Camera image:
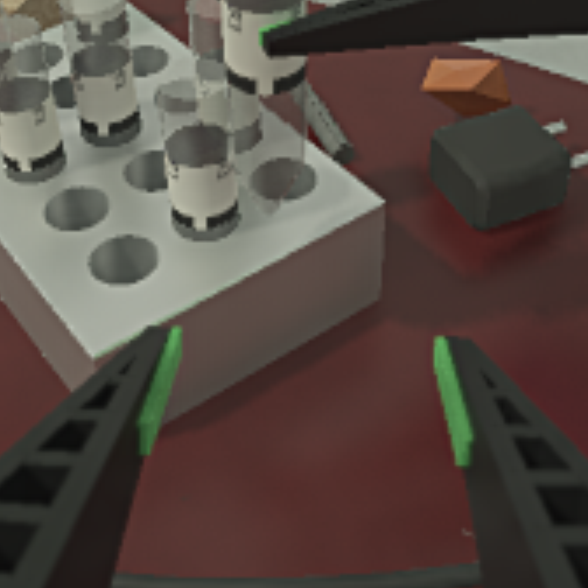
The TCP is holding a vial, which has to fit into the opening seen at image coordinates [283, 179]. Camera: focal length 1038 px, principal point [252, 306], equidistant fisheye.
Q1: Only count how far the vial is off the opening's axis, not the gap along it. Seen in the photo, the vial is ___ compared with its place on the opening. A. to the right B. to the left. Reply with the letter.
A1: B
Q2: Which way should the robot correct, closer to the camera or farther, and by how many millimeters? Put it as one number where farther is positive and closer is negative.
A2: +31 mm
